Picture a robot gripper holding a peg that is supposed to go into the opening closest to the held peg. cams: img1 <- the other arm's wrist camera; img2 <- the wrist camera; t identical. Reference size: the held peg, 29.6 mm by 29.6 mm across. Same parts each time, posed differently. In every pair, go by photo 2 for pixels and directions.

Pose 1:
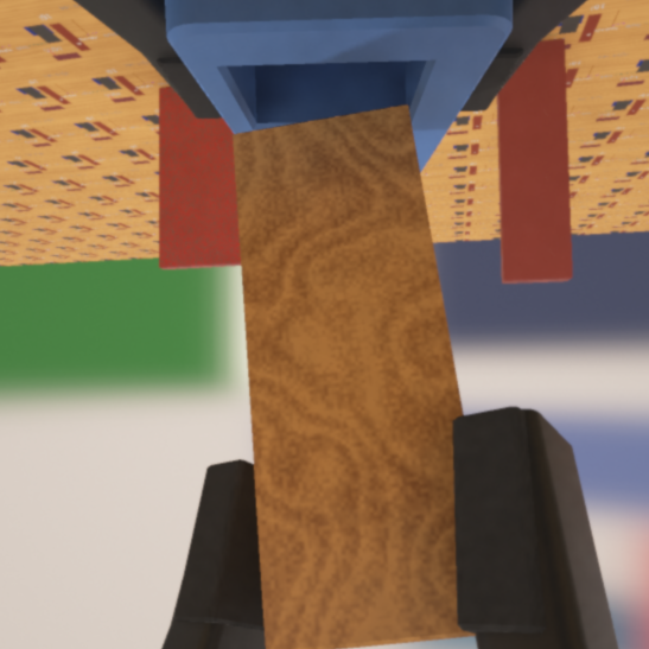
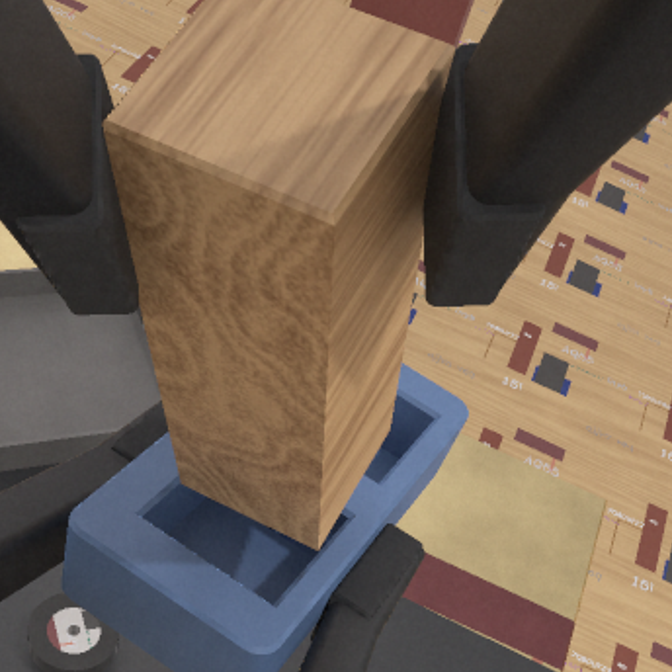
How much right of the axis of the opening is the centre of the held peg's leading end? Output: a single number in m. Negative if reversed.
+0.003
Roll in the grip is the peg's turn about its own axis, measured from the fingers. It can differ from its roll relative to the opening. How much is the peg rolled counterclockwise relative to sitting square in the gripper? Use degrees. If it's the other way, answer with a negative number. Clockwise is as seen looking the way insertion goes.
-30
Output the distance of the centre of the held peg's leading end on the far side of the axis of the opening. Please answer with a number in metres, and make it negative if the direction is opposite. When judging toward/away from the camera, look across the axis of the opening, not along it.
+0.008
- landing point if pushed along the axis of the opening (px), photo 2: (274, 492)

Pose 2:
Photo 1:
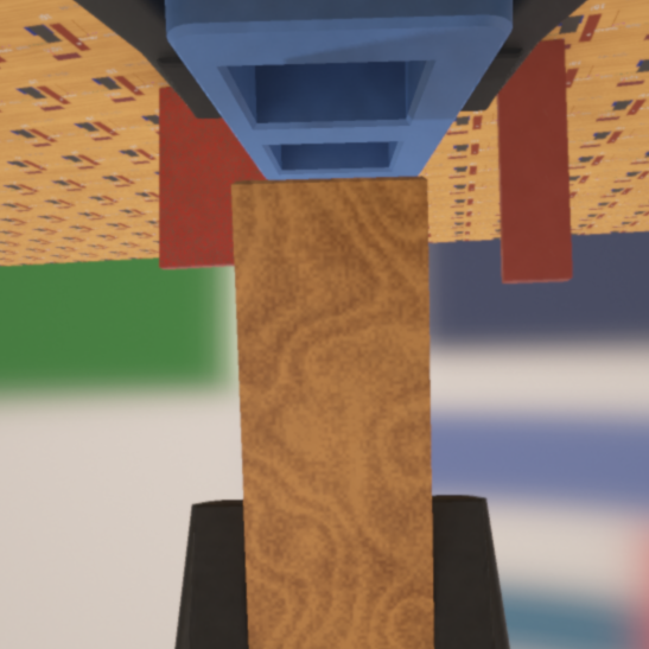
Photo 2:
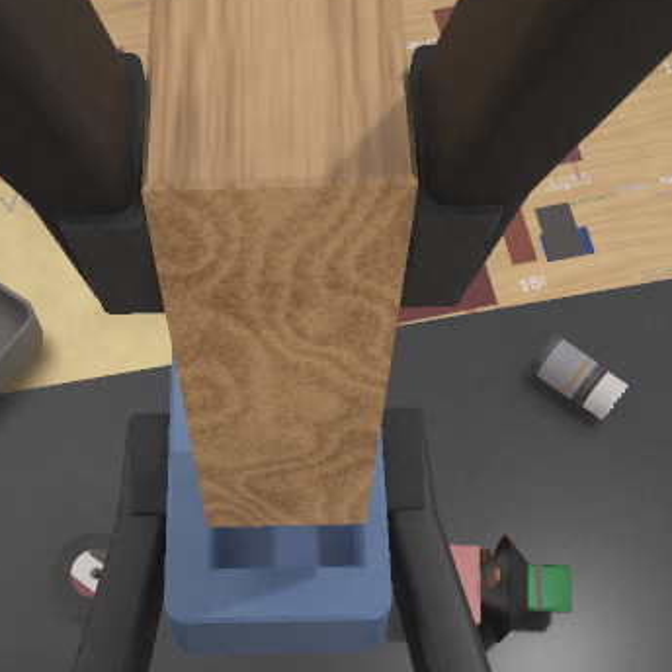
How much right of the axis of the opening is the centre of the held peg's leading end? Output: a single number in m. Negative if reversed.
0.000
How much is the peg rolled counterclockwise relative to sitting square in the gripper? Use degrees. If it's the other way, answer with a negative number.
0
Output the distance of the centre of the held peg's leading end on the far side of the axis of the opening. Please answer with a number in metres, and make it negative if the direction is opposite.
0.000
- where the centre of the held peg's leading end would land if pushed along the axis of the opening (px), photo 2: (286, 499)
